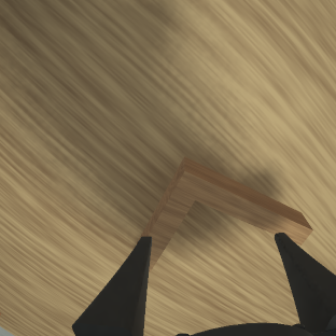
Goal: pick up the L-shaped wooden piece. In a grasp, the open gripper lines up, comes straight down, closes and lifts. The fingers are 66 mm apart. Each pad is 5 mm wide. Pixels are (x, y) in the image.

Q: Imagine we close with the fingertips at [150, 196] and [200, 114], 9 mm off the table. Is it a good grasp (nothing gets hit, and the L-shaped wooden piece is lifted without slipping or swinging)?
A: No
